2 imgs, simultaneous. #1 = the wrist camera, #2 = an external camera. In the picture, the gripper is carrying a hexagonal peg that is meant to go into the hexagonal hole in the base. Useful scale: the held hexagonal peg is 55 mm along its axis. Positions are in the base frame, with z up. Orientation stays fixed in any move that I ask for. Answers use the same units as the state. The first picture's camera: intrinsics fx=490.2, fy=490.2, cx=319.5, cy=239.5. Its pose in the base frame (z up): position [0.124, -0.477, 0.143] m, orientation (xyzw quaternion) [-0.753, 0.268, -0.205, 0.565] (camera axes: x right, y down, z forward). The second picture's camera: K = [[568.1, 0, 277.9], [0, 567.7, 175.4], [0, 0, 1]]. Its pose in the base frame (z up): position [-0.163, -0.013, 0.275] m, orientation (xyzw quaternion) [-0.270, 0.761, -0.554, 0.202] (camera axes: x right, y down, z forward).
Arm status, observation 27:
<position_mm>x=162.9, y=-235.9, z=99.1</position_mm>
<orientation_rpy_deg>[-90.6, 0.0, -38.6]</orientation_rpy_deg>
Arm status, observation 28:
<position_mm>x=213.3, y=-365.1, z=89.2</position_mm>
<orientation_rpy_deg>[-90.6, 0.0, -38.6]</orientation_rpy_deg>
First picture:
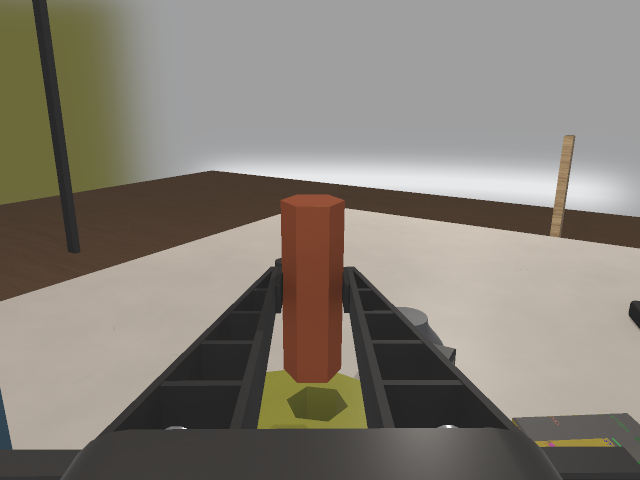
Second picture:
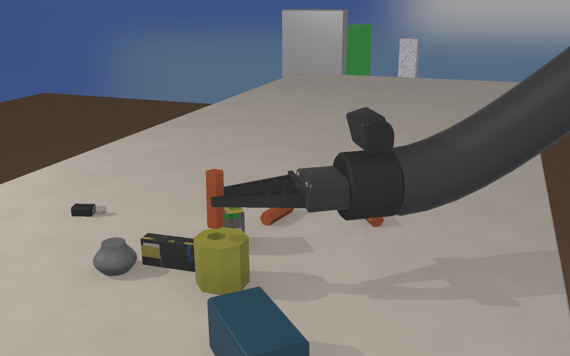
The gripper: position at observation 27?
x=162.9, y=-235.9, z=99.1
